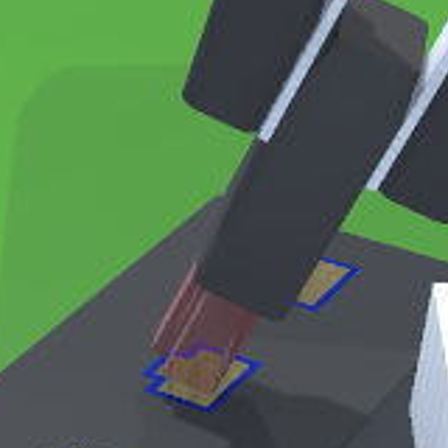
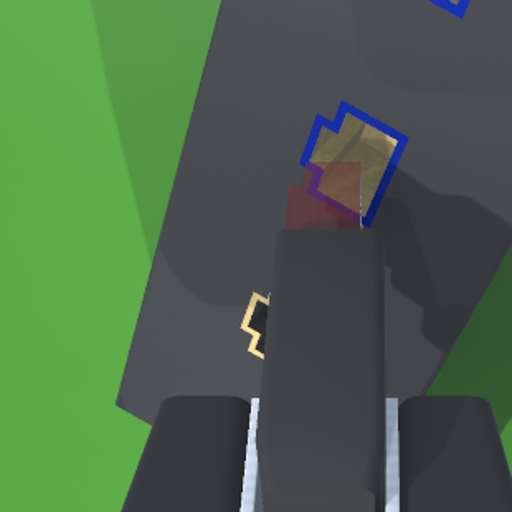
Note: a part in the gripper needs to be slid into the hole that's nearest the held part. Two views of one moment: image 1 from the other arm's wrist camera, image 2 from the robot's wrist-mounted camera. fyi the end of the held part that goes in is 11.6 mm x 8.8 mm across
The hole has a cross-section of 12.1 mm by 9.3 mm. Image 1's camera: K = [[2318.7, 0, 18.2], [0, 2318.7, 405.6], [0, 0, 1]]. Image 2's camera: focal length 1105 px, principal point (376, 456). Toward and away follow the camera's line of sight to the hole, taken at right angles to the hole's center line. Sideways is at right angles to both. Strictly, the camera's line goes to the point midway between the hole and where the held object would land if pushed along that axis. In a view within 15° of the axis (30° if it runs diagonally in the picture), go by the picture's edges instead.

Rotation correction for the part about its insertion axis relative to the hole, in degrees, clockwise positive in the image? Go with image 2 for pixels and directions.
+20
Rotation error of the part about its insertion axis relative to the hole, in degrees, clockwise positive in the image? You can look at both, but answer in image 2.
-20
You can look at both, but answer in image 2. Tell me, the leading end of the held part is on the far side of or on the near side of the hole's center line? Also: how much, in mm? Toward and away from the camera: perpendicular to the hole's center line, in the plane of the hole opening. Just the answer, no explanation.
far side, 3 mm
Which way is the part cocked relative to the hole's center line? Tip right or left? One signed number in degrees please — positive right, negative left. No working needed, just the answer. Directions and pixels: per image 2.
-20
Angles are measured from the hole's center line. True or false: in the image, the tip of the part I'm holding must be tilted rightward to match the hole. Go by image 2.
True
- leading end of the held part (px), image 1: (194, 359)
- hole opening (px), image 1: (203, 377)
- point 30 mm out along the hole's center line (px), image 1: (221, 162)
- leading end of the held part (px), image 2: (334, 201)
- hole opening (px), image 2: (356, 166)
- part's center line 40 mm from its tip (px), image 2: (324, 439)
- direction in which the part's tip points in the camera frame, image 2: [0.00, -0.75, 0.67]
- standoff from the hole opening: 4 mm
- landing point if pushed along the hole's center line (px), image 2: (347, 186)
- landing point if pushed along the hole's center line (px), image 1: (191, 388)
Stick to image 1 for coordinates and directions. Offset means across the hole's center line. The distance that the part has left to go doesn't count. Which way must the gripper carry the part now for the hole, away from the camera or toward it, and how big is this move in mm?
Away from the camera, 3 mm.
